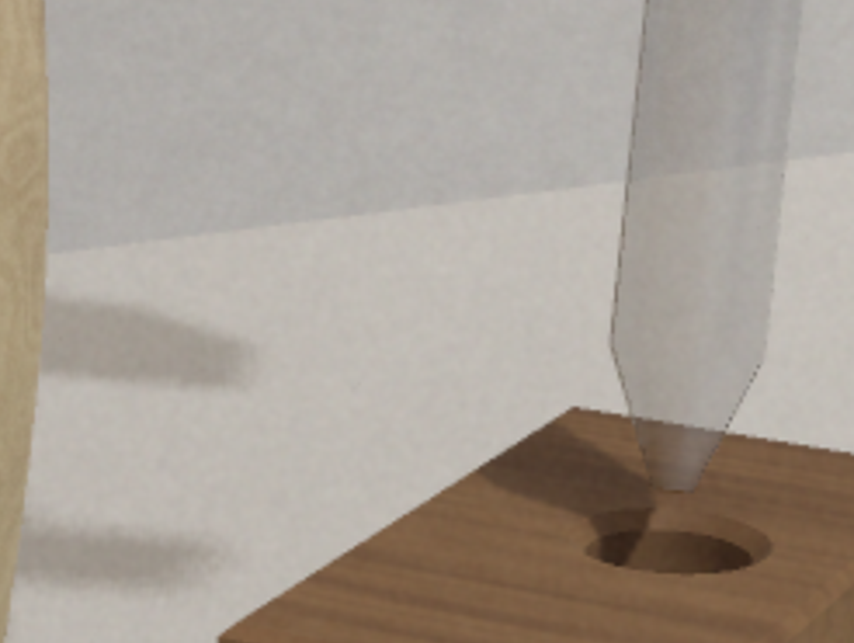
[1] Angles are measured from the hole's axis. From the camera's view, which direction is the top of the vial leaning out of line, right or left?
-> Right
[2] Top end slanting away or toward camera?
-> away
